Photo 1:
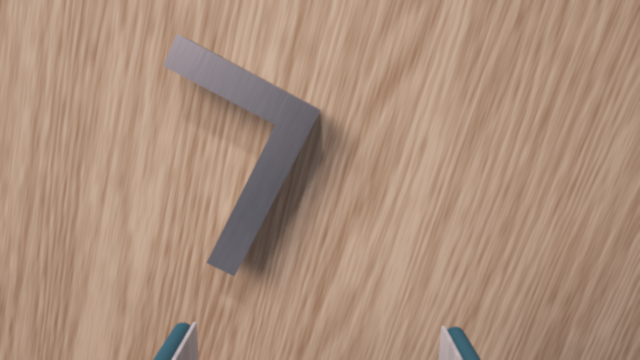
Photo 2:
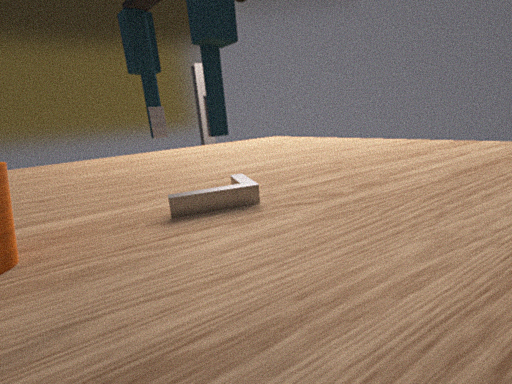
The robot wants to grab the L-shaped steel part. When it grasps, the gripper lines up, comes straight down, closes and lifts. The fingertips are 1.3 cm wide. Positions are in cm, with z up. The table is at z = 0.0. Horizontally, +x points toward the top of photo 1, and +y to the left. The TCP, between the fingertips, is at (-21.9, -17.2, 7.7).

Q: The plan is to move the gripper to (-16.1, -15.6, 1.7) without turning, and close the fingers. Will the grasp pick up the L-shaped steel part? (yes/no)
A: yes

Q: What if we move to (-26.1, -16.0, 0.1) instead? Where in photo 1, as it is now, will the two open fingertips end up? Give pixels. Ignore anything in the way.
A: (222, 324) and (372, 326)

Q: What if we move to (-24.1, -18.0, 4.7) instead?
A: (240, 342) and (434, 345)

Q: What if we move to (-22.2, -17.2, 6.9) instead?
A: (204, 334) and (433, 338)

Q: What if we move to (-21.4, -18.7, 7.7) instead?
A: (241, 325) and (485, 329)

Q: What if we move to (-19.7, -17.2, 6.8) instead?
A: (200, 266) and (435, 270)

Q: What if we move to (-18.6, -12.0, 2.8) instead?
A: (110, 206) and (295, 209)
